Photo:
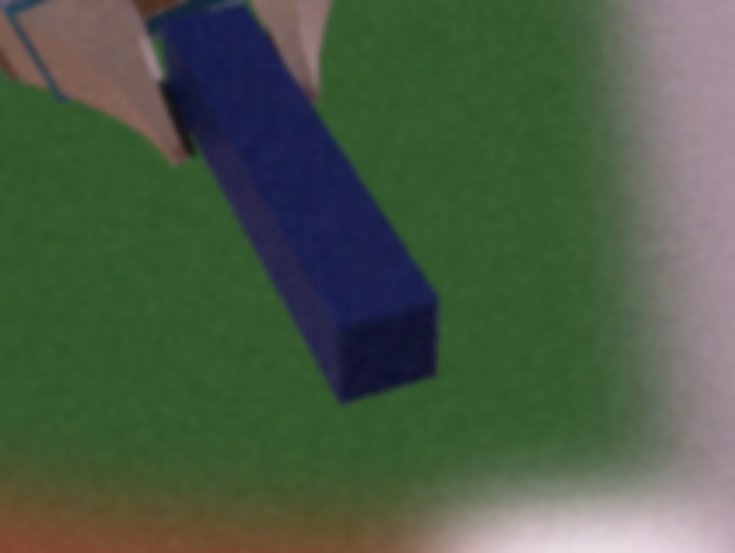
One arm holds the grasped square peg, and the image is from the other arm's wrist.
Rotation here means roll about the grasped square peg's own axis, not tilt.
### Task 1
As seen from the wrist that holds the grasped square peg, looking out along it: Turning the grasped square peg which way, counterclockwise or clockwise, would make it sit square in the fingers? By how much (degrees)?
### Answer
clockwise, 18°

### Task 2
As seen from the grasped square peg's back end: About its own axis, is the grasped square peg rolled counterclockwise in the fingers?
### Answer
yes
